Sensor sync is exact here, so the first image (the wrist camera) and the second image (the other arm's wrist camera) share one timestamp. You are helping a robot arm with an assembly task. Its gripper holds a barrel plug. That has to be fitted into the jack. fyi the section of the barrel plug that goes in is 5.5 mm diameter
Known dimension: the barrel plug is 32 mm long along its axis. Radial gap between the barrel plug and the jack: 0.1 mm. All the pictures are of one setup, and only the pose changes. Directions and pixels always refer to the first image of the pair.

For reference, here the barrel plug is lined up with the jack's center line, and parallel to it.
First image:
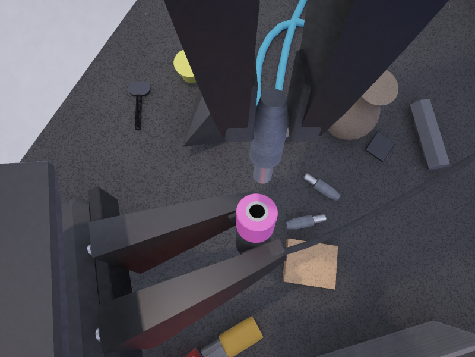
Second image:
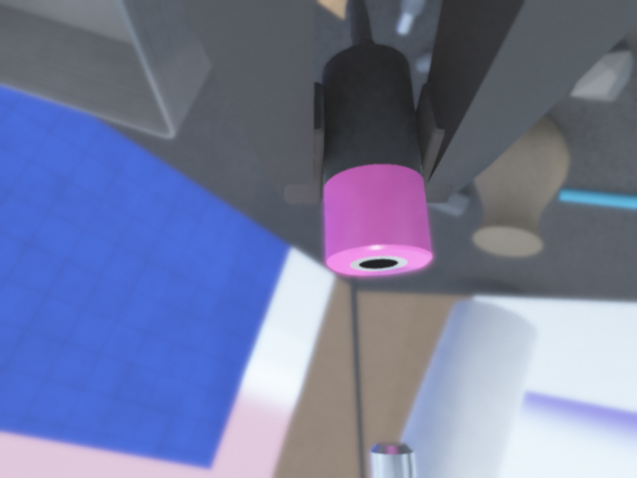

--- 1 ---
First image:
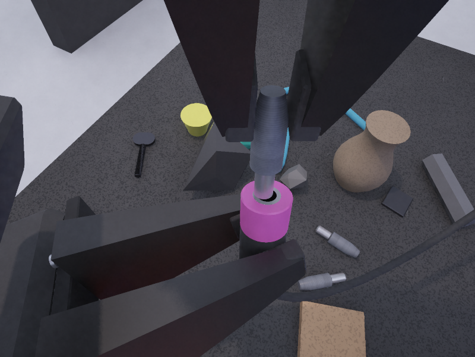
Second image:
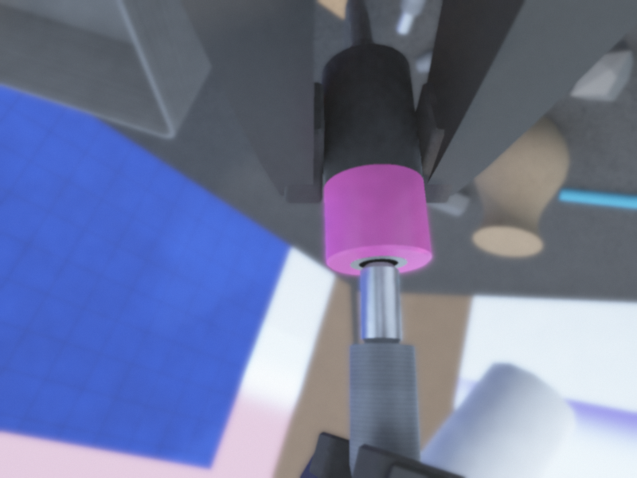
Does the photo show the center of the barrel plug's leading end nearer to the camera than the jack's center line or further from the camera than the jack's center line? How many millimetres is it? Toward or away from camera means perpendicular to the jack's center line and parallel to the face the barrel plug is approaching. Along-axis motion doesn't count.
0.6 mm nearer

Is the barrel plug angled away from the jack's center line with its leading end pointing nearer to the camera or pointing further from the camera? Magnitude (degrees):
3° further
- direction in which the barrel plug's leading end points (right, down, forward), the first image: [0.00, 0.74, 0.67]

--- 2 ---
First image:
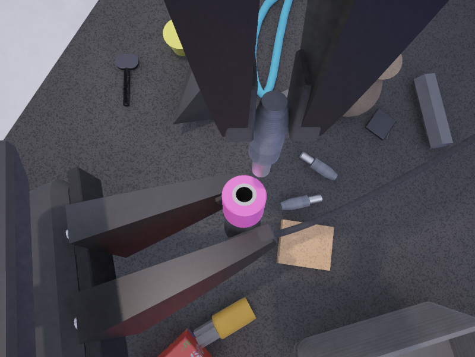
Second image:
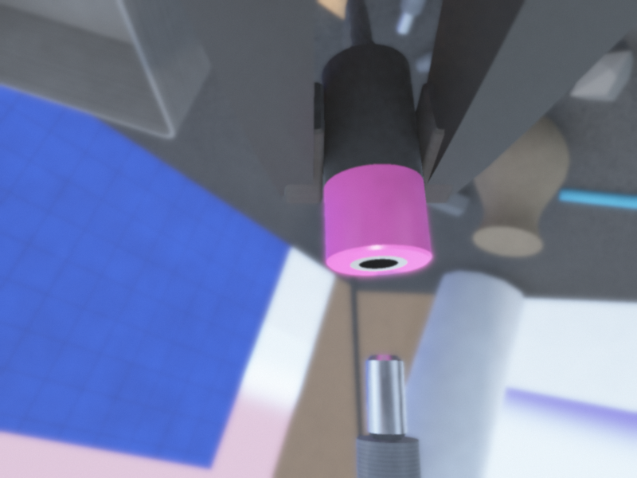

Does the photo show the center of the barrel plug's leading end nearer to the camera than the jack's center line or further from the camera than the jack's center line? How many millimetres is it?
2.9 mm further

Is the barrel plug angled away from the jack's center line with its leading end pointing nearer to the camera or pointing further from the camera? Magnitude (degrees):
1° further
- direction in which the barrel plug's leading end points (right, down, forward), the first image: [-0.01, 0.45, 0.89]

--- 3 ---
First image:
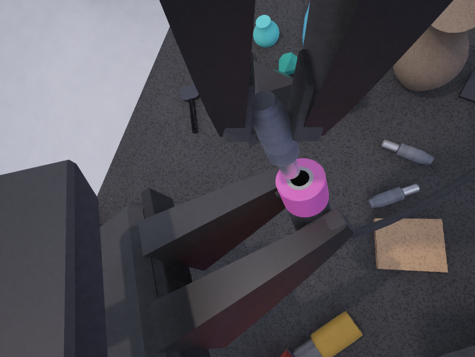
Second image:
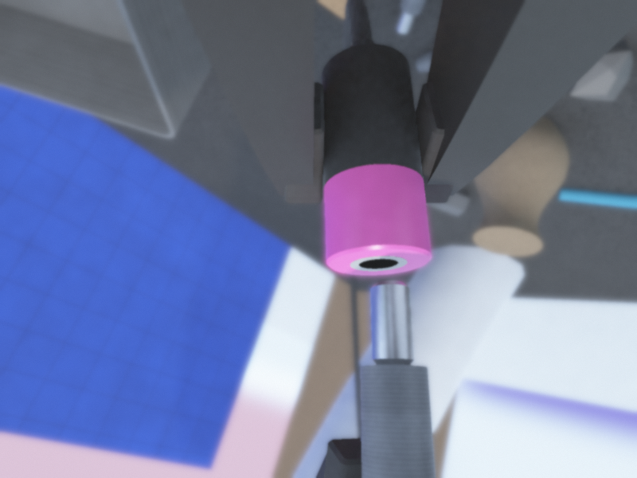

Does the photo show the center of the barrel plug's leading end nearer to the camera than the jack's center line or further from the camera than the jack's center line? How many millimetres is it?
0.8 mm further

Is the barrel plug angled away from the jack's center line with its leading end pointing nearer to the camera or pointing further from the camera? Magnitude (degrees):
2° further
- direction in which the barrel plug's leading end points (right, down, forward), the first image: [0.35, 0.47, 0.81]

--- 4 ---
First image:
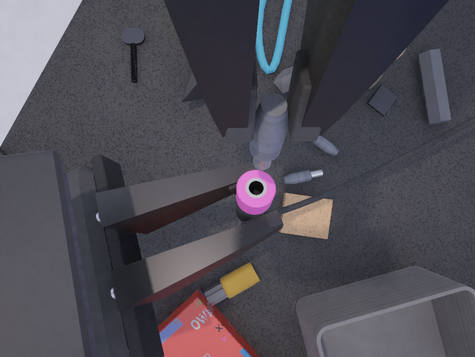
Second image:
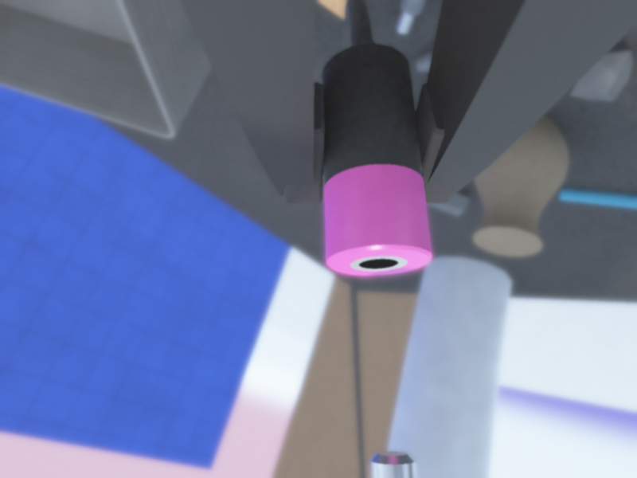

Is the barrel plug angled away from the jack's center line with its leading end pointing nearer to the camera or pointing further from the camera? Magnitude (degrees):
0°
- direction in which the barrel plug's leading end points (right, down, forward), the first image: [0.01, 0.35, 0.94]

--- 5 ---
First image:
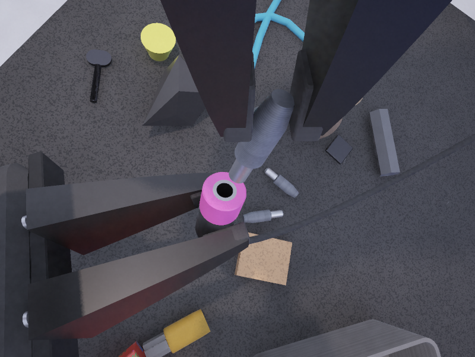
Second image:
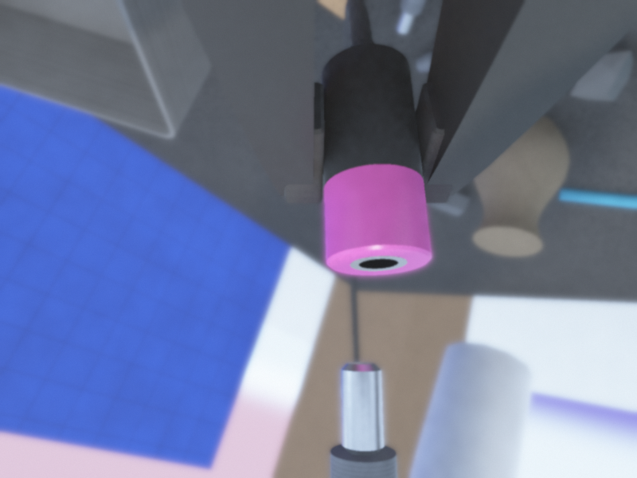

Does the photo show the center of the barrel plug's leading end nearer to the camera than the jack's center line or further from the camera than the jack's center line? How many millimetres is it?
2.4 mm nearer

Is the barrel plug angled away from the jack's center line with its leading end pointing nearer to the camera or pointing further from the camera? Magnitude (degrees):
4° nearer
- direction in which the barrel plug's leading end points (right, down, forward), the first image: [-0.30, 0.53, 0.79]
